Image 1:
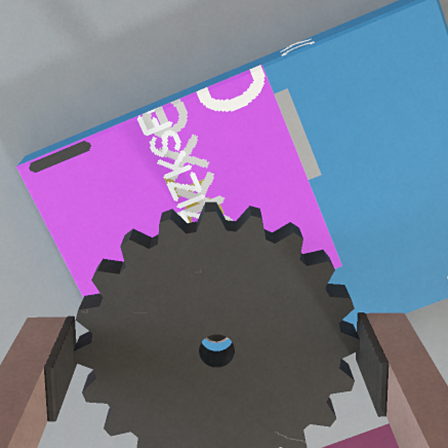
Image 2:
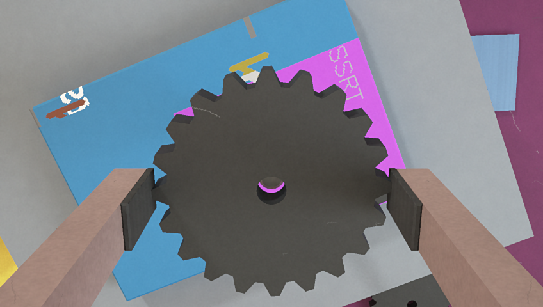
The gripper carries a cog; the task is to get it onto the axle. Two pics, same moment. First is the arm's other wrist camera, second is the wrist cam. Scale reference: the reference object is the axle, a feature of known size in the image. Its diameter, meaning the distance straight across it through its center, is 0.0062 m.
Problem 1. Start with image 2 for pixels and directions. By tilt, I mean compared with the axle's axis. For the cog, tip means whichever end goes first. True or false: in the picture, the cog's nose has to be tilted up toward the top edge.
False
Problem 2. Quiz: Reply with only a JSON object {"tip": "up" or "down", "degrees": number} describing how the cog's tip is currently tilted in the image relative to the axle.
{"tip": "up", "degrees": 4}
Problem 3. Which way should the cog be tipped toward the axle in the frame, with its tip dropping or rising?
dropping
